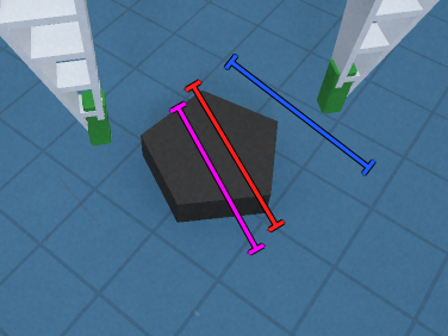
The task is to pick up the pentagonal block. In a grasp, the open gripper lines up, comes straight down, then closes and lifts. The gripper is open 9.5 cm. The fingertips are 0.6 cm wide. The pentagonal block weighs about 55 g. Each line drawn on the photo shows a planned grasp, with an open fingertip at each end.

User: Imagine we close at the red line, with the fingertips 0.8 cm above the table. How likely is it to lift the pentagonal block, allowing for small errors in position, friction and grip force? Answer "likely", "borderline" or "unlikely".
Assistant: likely
